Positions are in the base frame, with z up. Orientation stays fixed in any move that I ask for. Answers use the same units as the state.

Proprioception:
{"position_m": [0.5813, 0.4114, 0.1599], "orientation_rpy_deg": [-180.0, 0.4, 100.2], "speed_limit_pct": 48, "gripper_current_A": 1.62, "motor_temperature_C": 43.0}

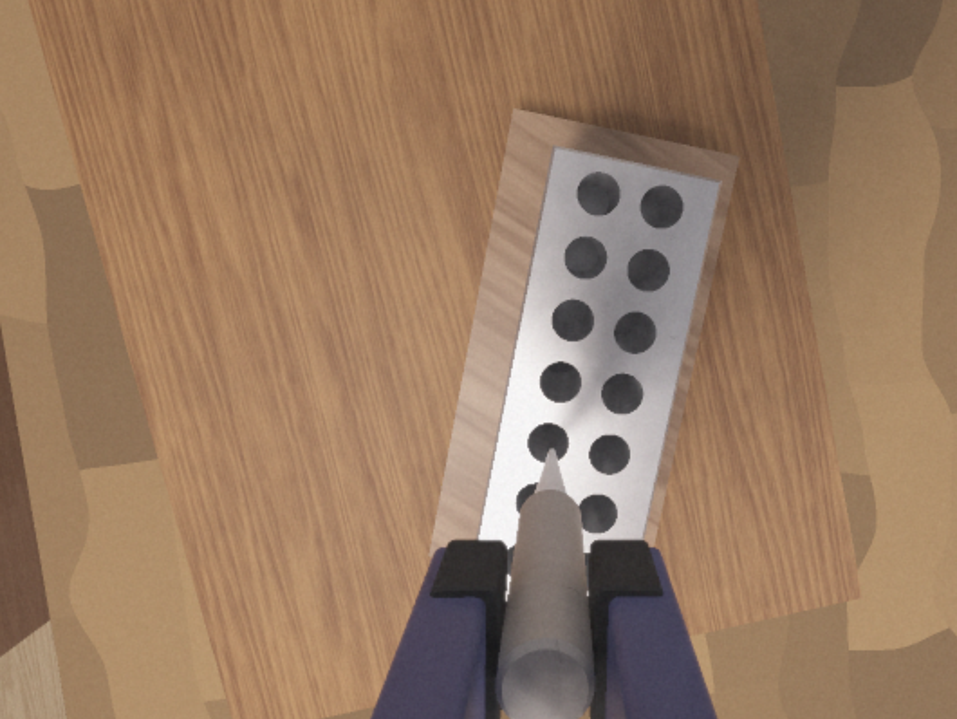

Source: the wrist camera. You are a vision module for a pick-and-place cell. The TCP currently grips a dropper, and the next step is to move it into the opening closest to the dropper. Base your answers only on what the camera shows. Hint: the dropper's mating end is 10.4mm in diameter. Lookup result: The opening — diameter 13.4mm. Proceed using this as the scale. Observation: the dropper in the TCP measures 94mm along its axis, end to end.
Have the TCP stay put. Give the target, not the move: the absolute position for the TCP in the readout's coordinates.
[0.5813, 0.4114, 0.1599]
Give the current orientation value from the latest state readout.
[-180.0, 0.4, 100.2]
